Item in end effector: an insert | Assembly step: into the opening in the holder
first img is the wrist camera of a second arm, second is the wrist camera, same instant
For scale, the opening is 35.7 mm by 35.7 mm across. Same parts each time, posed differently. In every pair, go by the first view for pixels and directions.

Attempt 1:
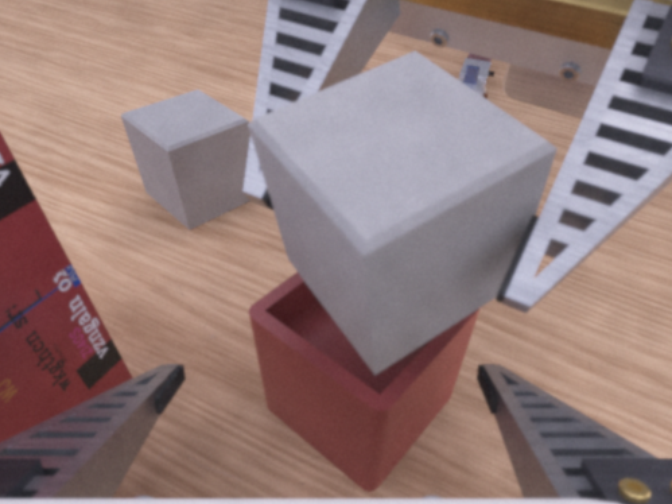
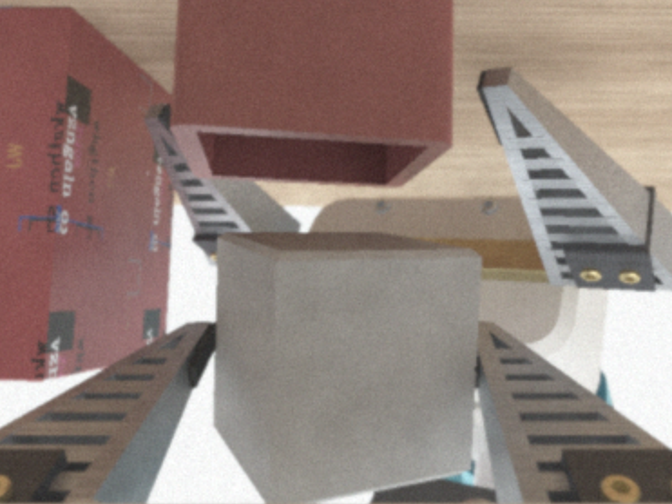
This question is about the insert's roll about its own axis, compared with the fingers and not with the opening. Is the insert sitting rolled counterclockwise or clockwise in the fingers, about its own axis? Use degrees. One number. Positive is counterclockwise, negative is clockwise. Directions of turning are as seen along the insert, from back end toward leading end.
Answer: -28
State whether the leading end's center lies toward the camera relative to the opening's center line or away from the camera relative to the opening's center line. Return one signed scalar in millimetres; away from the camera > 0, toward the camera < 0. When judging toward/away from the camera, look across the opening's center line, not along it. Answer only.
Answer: -2.5
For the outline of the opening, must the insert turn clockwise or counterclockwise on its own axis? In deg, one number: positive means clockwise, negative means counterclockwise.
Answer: -17
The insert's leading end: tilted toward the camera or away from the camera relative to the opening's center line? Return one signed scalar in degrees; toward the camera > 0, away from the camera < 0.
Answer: -9
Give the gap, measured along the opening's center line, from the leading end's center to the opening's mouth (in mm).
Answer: 13.8

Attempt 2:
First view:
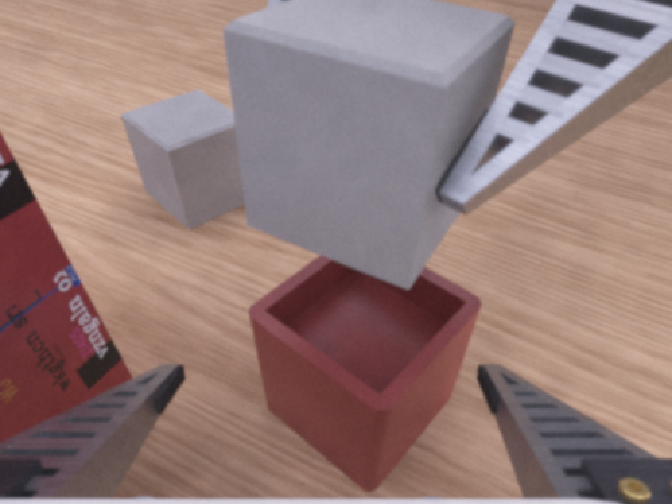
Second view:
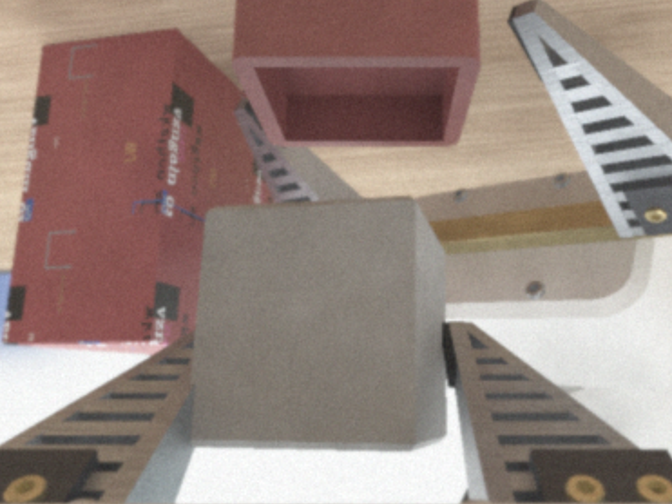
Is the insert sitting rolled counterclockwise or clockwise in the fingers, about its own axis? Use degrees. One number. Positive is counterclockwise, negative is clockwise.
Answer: 12
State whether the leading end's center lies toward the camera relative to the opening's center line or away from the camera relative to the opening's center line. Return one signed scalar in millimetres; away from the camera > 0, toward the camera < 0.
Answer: 3.9
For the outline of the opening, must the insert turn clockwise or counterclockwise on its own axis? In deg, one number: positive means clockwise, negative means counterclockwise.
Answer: 12
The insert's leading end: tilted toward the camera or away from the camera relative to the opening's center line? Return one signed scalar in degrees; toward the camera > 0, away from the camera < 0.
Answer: 2
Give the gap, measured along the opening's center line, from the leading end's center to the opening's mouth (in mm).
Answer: 24.9

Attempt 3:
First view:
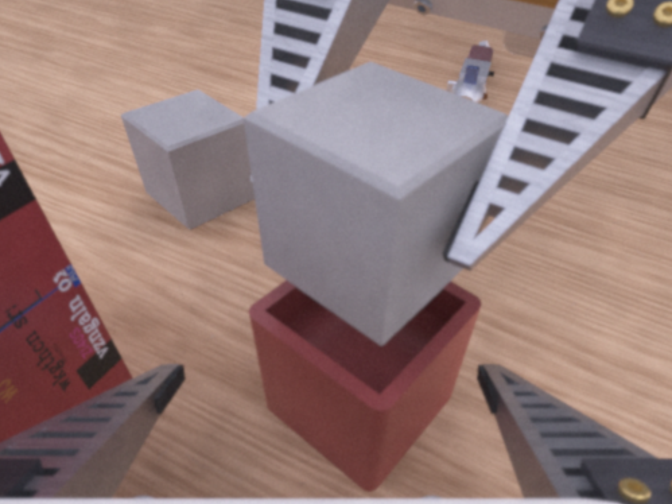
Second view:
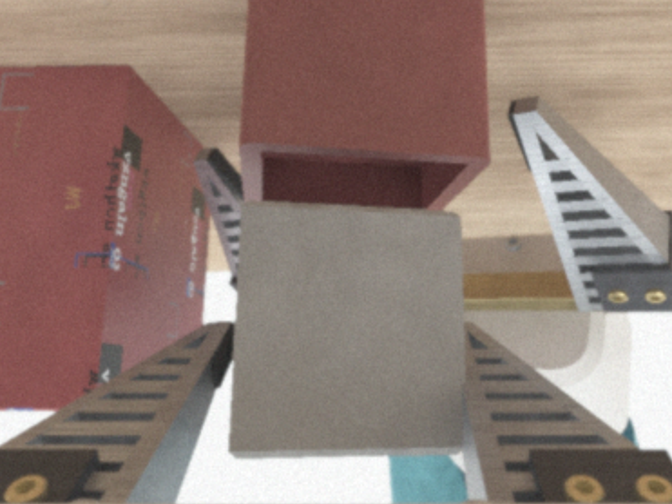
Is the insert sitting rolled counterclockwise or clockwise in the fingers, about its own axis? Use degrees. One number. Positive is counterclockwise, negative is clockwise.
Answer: -12
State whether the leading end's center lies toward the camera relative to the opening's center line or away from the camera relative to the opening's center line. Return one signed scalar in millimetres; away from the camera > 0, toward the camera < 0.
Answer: 4.8
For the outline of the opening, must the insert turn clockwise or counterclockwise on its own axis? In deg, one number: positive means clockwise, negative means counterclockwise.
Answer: -1
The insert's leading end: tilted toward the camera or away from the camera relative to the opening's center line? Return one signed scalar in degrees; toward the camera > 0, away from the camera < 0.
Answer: 0
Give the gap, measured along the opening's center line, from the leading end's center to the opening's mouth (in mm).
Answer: 9.3

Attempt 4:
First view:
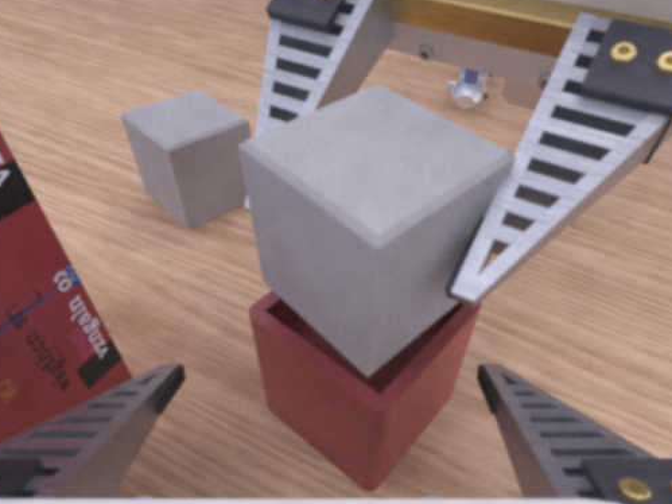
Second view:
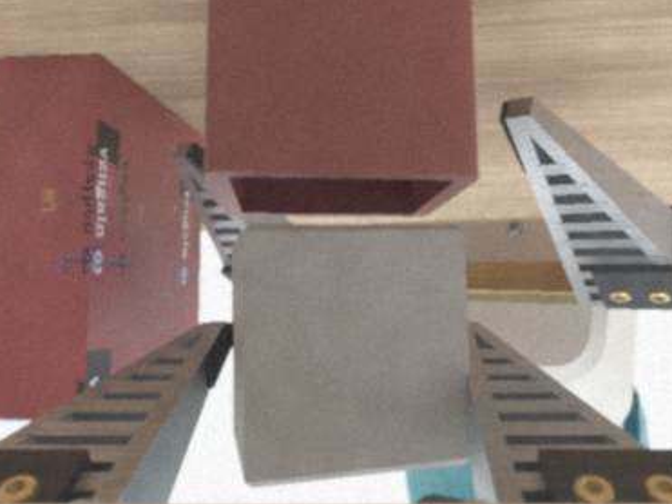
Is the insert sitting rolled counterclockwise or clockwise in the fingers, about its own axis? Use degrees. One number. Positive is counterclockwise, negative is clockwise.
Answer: -16
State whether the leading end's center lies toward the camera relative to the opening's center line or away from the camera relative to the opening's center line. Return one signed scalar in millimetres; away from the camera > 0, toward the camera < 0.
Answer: 0.0
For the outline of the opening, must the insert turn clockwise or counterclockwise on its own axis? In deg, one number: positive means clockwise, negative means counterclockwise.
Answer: -7
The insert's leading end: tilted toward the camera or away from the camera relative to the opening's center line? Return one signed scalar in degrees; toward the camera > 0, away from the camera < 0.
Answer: -3
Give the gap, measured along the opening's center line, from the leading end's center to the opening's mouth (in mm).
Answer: 6.3

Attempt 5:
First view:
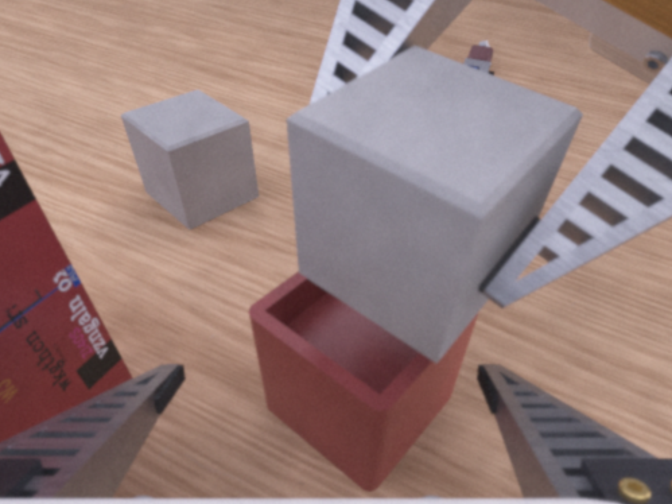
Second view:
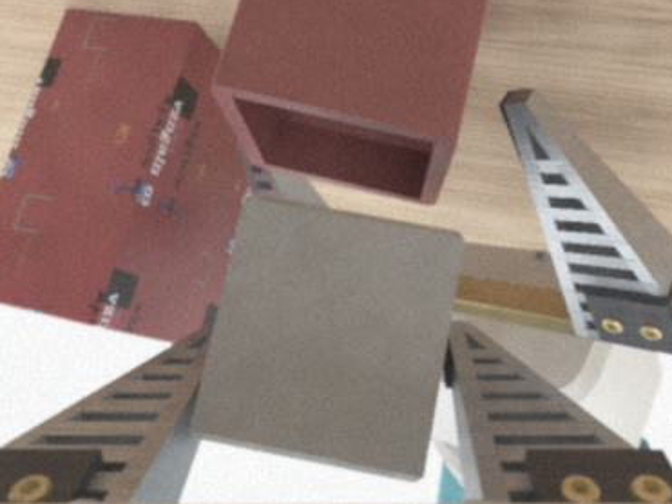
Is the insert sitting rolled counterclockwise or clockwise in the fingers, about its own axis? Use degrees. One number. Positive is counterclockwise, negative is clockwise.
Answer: 1
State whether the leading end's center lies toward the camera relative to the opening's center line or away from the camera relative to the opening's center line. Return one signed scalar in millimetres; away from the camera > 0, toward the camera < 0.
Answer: -0.9
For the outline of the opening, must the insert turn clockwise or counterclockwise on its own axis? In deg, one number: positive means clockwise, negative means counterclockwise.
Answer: 1
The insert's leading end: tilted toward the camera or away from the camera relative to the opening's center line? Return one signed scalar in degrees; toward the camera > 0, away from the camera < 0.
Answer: -4
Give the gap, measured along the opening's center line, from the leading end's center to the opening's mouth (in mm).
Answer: 14.9
